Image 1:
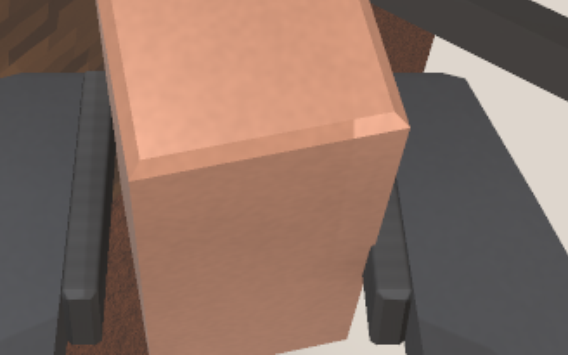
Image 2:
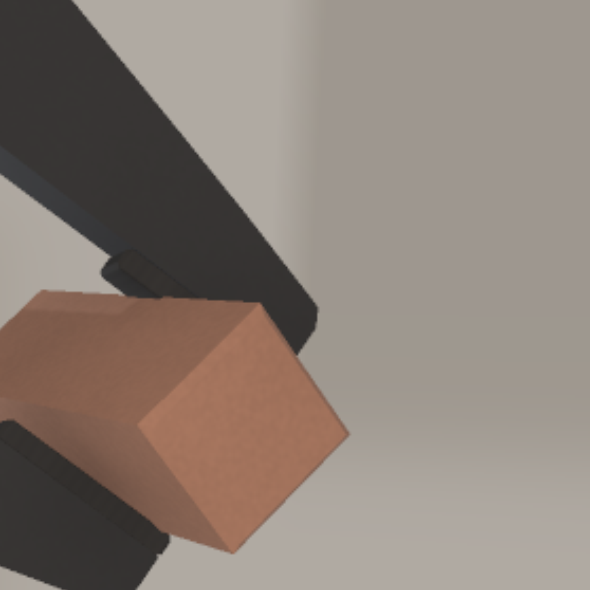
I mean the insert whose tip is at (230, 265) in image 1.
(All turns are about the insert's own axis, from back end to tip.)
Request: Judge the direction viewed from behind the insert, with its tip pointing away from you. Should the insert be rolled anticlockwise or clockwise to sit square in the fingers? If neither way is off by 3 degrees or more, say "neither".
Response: Clockwise

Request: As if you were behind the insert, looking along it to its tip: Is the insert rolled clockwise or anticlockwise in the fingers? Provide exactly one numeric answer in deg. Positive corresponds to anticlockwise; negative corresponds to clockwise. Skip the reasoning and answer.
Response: +11

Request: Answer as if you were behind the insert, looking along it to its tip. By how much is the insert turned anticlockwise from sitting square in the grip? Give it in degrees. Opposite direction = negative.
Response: +11
